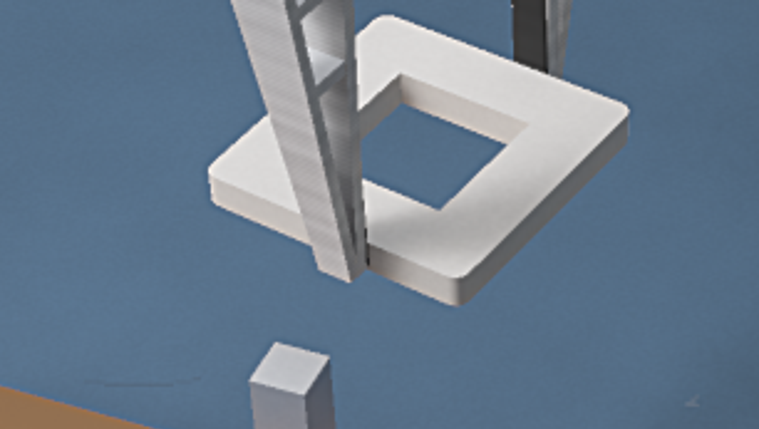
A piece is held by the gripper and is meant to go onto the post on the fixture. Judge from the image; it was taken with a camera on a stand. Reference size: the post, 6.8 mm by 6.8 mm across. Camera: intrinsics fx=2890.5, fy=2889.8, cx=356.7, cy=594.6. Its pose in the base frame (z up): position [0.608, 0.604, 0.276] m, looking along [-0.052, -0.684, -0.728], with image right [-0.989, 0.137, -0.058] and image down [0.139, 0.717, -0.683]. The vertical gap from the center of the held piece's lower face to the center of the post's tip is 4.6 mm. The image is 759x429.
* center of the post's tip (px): [289, 368]
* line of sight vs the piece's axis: 51°
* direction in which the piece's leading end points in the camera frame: [0.06, 0.68, 0.73]

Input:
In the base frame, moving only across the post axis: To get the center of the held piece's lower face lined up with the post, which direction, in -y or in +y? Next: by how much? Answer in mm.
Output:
26.3 mm +y

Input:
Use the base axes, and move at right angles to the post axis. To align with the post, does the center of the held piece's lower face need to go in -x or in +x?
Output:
+x

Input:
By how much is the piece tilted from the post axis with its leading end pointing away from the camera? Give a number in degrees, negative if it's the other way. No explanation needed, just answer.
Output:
0
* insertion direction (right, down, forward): [0.06, 0.68, 0.73]

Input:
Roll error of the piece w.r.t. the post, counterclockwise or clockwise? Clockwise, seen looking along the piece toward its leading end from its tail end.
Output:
clockwise

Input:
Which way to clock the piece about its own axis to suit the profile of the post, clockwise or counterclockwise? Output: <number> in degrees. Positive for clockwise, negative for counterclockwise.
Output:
-11

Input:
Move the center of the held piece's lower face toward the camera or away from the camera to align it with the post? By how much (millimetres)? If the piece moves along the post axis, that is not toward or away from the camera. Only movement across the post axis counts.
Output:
27.9 mm toward
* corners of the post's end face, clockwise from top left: [275, 342], [329, 356], [304, 395], [249, 380]

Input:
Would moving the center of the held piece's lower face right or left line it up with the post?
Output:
left

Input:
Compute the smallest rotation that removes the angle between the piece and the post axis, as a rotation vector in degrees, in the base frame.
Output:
[0, 0, 0]
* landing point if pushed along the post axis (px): [422, 200]
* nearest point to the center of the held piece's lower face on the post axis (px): [286, 338]

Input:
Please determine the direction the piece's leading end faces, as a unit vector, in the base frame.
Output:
[0.00, -0.01, -1.00]
